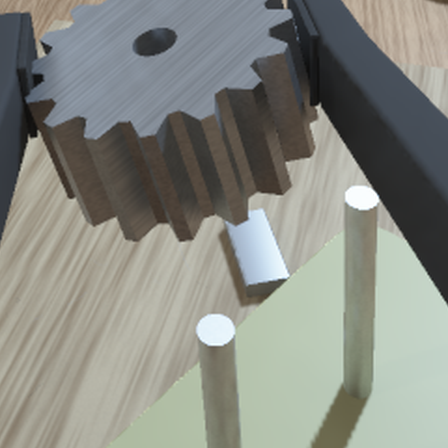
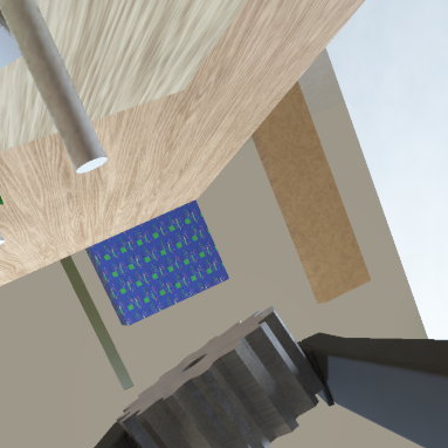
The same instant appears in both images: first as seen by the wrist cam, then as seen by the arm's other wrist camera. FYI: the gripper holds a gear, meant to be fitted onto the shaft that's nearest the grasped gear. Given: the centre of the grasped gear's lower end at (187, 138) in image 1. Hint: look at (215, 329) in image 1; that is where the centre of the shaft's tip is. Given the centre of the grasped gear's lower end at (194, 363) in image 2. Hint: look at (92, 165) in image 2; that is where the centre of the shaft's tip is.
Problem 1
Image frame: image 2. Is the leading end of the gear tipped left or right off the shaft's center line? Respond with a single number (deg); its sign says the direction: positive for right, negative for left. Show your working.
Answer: Leading end at (194, 363)
20 mm back along its center line: (241, 429)
If it were straight, that would be at (227, 436)
The difference has a component of 15.8 px right
At about 4.09 px/mm, that's 15.8 / 4.09 = 3.9 mm
Its rear end leans asin(3.9 / 20) = 11° that way, so its leading end points left
Answer: -11

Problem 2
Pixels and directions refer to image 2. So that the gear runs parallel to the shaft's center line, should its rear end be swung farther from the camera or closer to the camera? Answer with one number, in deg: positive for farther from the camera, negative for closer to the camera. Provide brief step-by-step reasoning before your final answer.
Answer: Leading end at (194, 363)
20 mm back along its center line: (241, 429)
If it were straight, that would be at (227, 436)
The difference has a component of 0.5 px closer to the camera
At about 1.17 px/mm, that's 0.5 / 1.17 = 0.4 mm
Its rear end leans asin(0.4 / 20) = 1° that way, so its leading end points farther from the camera
Answer: 1

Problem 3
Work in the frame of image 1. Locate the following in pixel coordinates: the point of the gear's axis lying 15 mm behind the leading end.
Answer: (164, 70)

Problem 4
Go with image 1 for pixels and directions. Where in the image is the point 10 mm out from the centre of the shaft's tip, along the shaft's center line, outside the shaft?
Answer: (212, 293)

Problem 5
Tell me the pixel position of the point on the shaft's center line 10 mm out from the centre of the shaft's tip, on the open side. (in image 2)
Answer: (112, 209)

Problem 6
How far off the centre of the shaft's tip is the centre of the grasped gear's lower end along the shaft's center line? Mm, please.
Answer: 49.1 mm

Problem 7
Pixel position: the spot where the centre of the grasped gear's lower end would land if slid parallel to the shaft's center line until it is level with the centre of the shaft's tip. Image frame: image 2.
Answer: (100, 159)

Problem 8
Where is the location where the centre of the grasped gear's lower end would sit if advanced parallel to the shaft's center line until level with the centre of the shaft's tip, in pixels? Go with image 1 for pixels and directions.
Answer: (204, 335)

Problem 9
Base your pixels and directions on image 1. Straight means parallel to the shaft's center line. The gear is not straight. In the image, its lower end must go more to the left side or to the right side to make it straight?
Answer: left

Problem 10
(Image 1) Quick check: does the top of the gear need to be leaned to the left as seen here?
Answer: No.

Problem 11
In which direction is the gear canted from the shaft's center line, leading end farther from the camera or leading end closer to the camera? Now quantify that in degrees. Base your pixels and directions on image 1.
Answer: 1° farther
